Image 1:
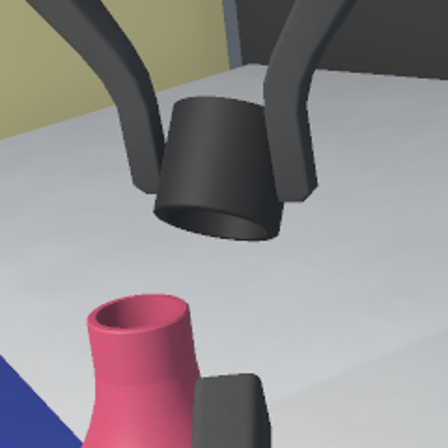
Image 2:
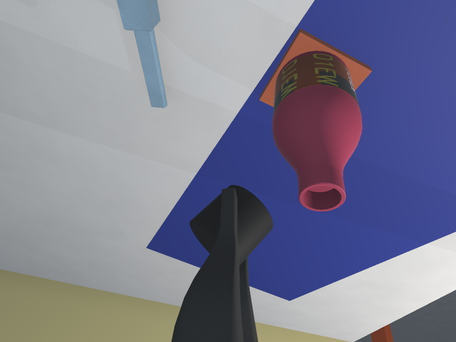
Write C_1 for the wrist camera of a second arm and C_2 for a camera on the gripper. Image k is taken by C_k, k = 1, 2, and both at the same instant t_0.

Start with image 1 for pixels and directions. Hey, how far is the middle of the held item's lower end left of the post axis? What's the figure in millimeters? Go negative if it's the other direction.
-16.0
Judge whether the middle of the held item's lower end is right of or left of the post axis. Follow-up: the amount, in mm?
16.0 mm right
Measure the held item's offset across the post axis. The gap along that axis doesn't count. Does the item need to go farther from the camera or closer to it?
Closer to the camera, by 23.3 mm.
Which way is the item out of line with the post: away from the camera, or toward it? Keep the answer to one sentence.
It is out of line away from the camera.
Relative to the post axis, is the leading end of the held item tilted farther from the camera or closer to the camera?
closer
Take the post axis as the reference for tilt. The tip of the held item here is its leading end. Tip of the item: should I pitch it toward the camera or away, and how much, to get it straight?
Away, 30°
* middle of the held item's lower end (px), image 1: (215, 224)
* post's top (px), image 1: (137, 311)
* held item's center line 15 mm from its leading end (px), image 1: (229, 148)
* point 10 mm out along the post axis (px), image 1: (129, 257)
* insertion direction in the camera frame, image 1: [0.10, 0.93, 0.36]
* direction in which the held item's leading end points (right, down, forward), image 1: [-0.17, 0.97, -0.16]
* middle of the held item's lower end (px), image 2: (249, 208)
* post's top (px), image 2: (321, 198)
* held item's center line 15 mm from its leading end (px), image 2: (223, 234)
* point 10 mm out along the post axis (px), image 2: (323, 219)
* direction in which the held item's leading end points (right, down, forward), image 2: [0.67, -0.59, 0.45]
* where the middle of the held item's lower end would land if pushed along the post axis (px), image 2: (250, 195)
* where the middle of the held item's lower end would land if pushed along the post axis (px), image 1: (219, 258)
